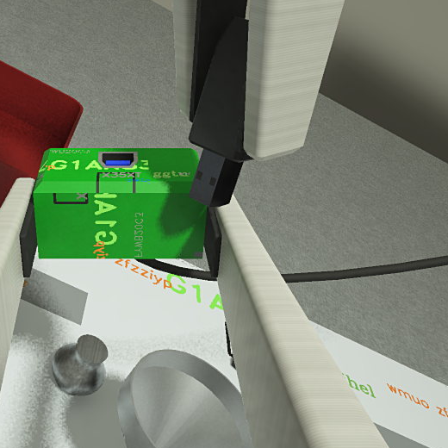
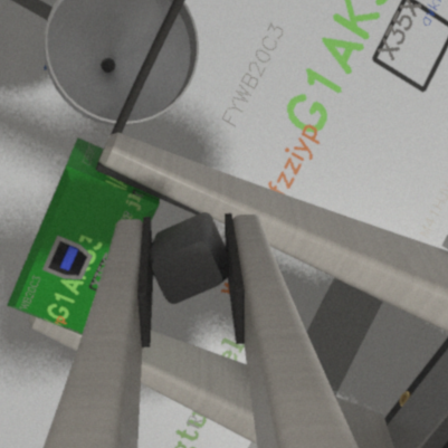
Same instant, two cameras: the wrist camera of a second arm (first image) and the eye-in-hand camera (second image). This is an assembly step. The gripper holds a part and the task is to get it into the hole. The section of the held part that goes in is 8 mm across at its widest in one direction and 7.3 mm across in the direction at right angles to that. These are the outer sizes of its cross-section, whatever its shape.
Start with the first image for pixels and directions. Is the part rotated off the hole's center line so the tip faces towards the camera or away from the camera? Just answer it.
Towards
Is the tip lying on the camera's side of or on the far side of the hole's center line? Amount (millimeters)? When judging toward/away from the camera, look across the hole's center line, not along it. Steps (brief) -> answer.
The first image: tip at [206, 199], hole at [117, 159]
The second image: tip at [191, 234], hole at [68, 260]
Let g be the gap along the axis, d the offset away from the first image's camera, and s the offset to the right in the first image
s ≈ 21.9 mm
In the first image it looks -9.1 mm out along the axis: 0.9 g + 0.43 d - 0.03 s = -9.1
In the second image it looks 25.9 mm across the axis (right is positive): -0.98 d + 0.19 s = 25.9
Solving: g = 1.2 mm, d = -22.2 mm
Final answer: Camera's side, 22.2 mm
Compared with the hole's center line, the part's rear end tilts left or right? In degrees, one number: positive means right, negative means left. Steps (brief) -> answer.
Tip at [206, 199]
20 mm back along its center line: [234, 115]
If it were straight, that would be at [213, 116]
The difference has a component of 22.2 px right
At about 4.78 px/mm, that's 22.2 / 4.78 = 4.6 mm
Its rear end leans asin(4.6 / 20) = 13° that way, so its tip points left
Final answer: 13
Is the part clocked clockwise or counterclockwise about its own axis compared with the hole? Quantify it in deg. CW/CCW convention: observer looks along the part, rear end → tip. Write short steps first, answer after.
Across its tip, its midline runs from [191, 192] to [221, 207]
Matched to the hole, that would run from [189, 195] to [223, 203]
So it's rolled about 40° clockwise
Final answer: Clockwise, 40 degrees
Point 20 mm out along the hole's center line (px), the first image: [117, 86]
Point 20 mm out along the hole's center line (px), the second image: [55, 304]
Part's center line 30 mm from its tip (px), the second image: [188, 262]
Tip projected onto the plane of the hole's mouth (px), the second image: [191, 231]
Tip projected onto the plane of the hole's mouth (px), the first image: [206, 205]
